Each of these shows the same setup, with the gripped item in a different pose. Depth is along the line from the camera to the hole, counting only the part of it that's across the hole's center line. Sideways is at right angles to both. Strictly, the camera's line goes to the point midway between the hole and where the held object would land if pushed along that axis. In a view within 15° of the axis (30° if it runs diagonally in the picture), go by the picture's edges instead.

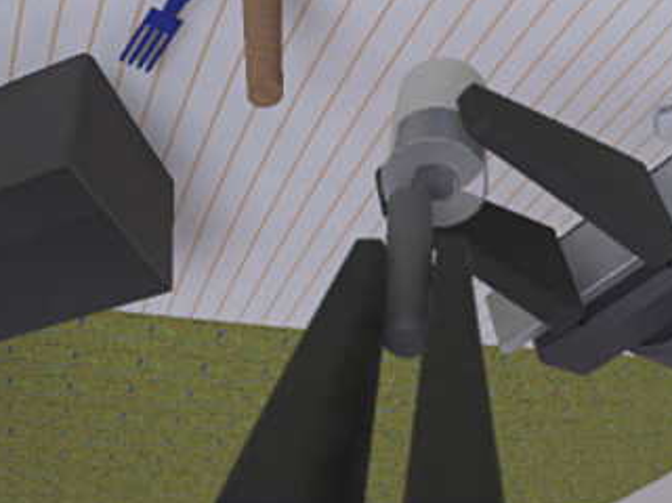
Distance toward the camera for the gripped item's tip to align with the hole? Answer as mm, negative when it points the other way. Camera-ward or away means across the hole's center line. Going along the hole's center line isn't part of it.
2.6
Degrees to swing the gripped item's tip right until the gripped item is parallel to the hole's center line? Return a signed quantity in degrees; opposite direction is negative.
4

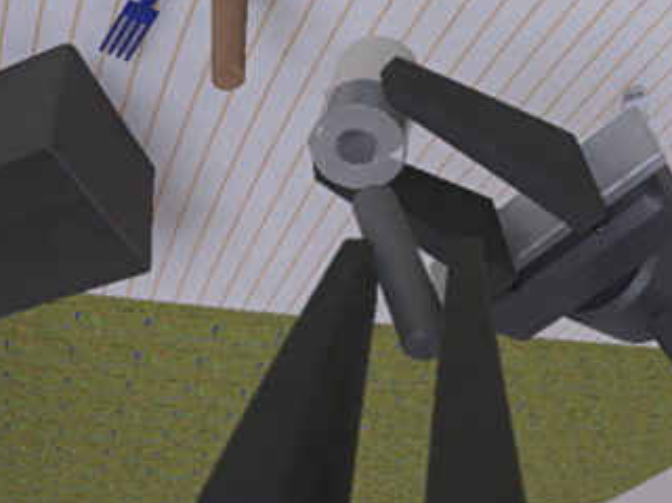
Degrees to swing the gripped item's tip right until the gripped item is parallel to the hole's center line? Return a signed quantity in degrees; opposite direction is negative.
21

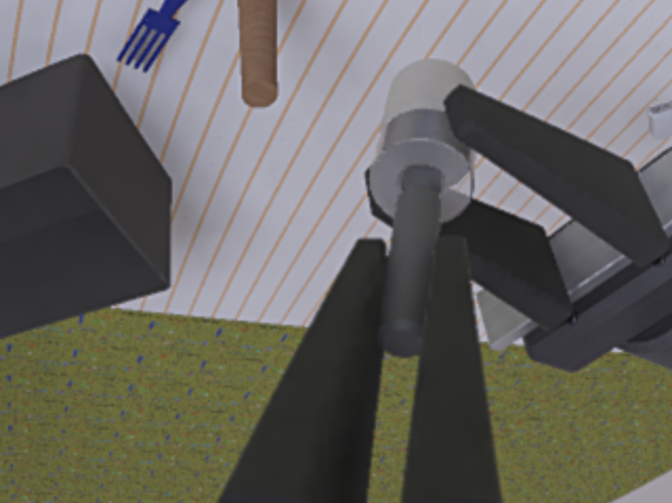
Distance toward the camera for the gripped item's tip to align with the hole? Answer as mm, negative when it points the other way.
0.0
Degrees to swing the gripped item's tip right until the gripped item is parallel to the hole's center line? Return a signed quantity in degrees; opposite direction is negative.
0

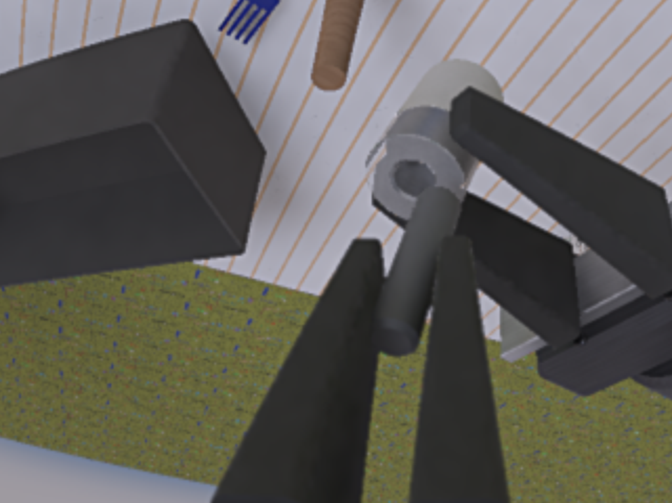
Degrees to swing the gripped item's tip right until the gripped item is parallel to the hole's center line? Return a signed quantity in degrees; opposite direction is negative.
4

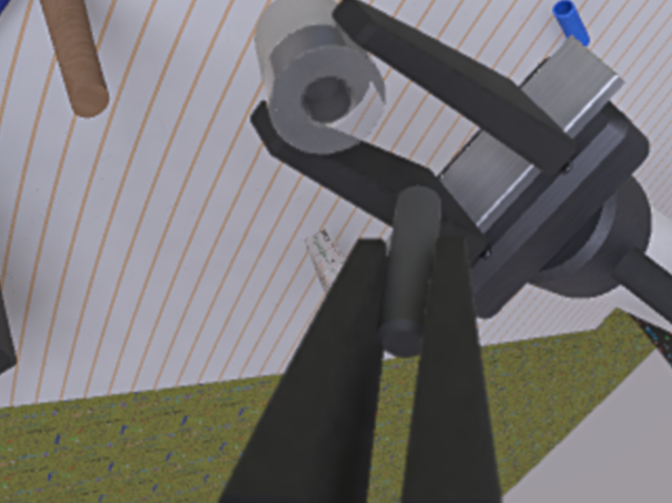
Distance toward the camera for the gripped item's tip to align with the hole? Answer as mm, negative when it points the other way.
30.1
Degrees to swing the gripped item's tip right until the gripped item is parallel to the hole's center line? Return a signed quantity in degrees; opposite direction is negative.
-19

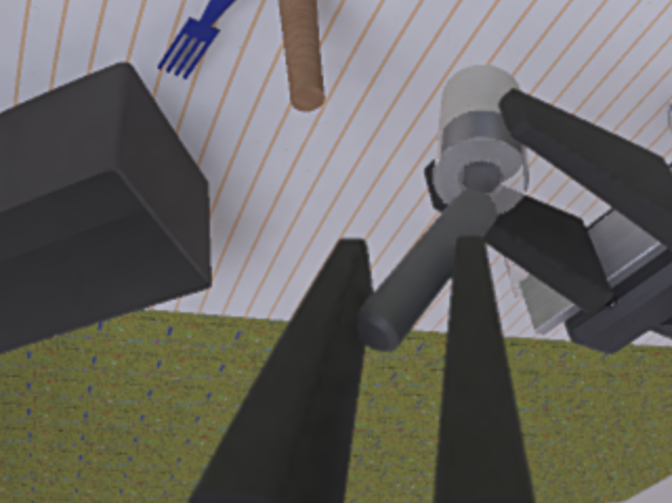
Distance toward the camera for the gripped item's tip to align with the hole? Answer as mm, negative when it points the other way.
-9.7
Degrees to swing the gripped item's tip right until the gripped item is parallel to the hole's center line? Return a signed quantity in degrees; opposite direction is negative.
-26
